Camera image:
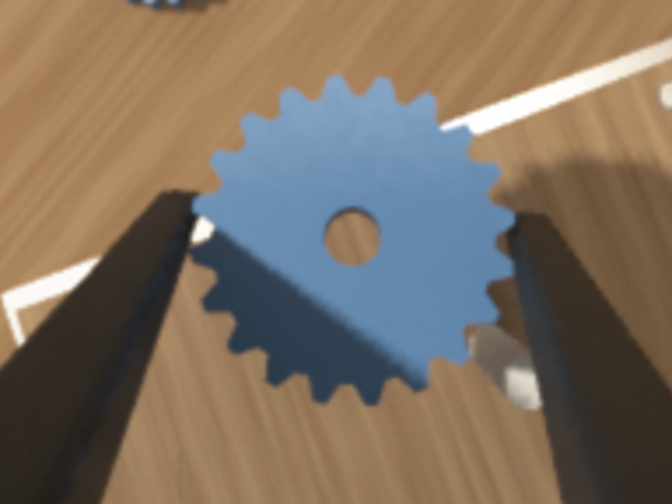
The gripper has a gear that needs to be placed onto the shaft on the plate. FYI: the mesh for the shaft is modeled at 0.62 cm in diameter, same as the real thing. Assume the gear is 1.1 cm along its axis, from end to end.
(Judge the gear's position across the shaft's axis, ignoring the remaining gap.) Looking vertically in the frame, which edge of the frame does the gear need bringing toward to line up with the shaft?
The bottom edge
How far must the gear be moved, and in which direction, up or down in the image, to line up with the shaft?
16.3 mm down
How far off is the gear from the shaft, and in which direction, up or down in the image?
16.3 mm up
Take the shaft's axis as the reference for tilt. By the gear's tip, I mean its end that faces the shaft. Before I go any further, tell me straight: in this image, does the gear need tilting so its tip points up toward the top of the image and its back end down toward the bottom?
Yes
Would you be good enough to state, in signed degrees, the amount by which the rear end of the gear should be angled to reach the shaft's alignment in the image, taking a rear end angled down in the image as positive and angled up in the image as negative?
+3°
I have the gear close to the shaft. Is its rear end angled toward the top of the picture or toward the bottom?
Top
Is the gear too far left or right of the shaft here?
left
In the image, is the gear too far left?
Yes
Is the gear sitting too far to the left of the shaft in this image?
Yes
